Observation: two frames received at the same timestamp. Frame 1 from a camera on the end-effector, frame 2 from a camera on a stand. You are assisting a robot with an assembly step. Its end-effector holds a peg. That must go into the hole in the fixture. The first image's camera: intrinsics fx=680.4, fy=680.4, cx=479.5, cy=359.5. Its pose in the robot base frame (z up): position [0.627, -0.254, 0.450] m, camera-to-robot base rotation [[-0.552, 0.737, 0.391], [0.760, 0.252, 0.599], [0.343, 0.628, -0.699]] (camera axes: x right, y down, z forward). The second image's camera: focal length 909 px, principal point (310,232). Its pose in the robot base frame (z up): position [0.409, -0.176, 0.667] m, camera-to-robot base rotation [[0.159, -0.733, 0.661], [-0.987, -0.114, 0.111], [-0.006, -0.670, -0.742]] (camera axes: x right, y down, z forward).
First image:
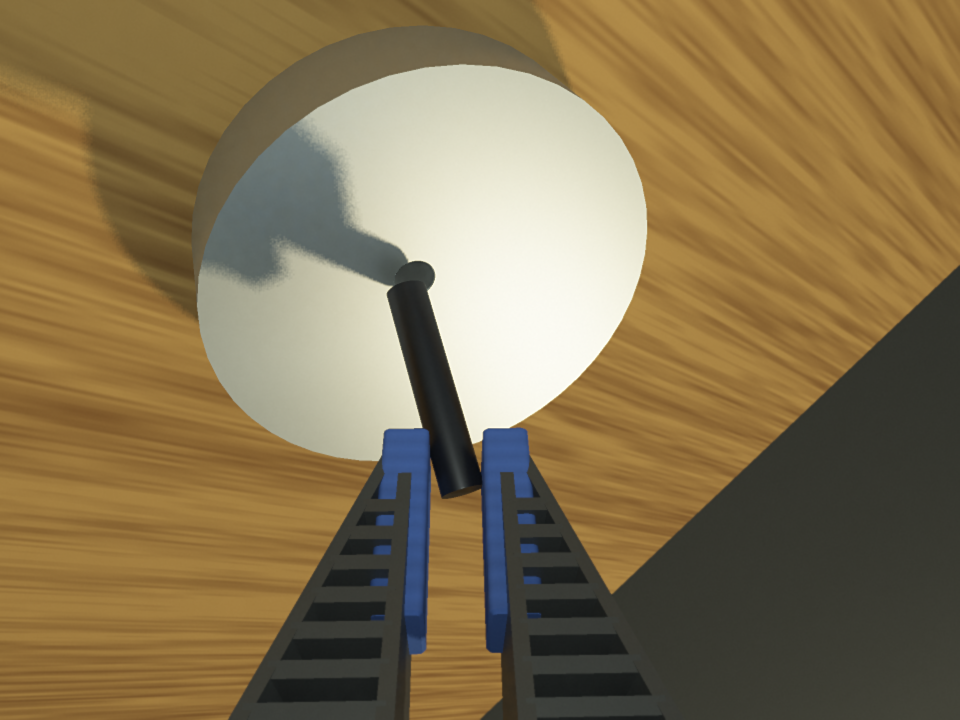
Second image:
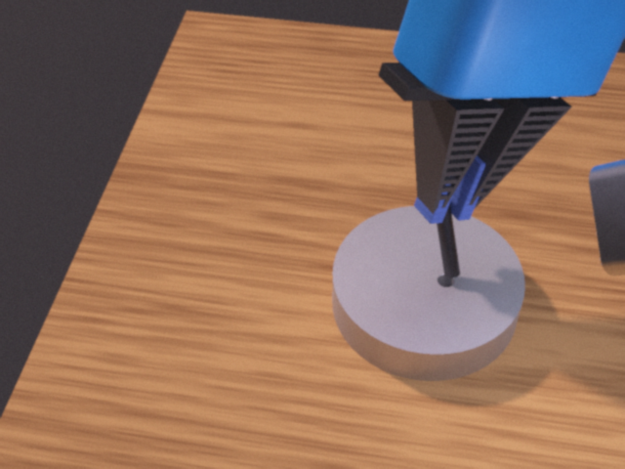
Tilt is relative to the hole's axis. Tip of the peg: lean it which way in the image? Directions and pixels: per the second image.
Left
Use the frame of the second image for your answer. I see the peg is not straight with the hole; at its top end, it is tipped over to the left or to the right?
It is tipped to the left.
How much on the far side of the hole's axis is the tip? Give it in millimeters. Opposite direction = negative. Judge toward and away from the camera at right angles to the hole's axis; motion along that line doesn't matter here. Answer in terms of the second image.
+1
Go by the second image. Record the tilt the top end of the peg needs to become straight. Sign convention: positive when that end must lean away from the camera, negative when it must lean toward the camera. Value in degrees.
-22.6°
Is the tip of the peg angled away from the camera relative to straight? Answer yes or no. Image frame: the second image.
no
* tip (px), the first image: (406,290)
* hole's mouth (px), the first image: (414,279)
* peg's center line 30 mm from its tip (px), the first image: (452,454)
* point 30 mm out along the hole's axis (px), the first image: (470,388)
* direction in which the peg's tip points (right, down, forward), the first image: [-0.28, -0.91, 0.32]
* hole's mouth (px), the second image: (445,280)
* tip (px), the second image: (452,274)
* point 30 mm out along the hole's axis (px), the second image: (453,235)
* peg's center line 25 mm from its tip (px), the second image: (444,222)
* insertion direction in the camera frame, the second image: [0.01, 0.67, 0.74]
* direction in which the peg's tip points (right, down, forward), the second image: [0.19, 0.91, 0.37]
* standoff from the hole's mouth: 4 mm
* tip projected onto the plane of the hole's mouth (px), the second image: (451,279)
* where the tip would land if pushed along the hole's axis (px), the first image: (400,279)
